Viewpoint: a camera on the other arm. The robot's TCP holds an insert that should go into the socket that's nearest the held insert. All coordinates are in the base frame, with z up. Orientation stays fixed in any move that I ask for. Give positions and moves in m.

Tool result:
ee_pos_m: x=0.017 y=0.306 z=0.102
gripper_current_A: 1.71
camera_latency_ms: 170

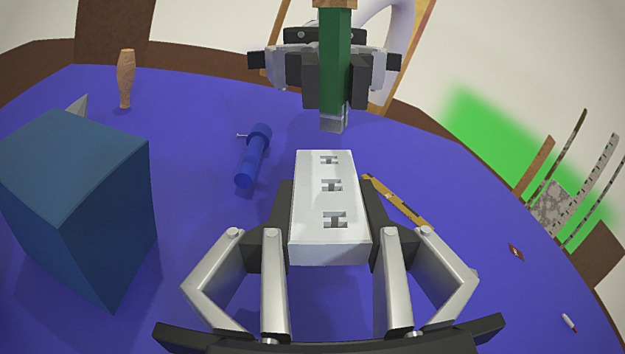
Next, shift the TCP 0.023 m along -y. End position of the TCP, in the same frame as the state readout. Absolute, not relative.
x=0.017 y=0.283 z=0.102
